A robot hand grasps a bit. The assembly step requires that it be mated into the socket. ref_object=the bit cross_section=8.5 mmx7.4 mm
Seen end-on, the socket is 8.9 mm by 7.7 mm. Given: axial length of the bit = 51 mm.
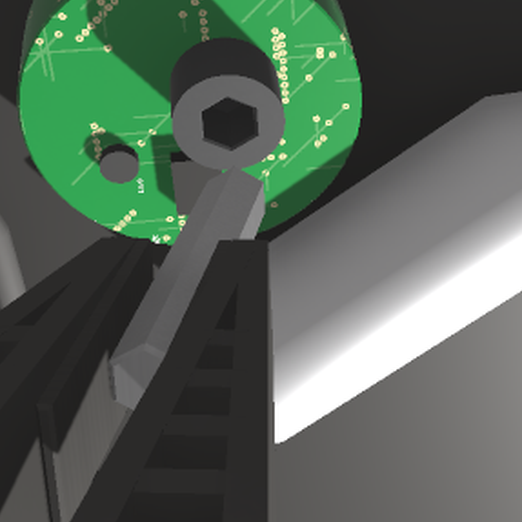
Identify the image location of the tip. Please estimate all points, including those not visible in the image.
(237, 195)
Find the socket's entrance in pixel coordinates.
(229, 123)
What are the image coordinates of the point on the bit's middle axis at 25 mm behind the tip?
(200, 272)
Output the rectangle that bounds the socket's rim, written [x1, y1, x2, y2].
[201, 99, 256, 147]
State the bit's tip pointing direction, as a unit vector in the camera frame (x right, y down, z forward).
[0.01, -0.39, 0.92]
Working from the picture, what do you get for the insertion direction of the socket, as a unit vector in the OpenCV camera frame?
[-0.20, -0.61, 0.77]
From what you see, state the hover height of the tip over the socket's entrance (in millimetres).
23.4
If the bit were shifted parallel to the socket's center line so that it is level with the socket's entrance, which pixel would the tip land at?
(226, 103)
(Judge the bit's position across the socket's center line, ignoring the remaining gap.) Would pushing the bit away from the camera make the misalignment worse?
No
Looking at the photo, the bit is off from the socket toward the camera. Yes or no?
Yes
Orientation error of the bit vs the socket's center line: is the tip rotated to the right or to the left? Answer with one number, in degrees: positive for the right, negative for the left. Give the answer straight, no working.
+11.9
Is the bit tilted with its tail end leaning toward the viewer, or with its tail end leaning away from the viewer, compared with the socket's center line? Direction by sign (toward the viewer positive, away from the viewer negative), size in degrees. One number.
+15.4
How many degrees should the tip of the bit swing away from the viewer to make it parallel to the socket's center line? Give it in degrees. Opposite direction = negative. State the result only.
-15.4
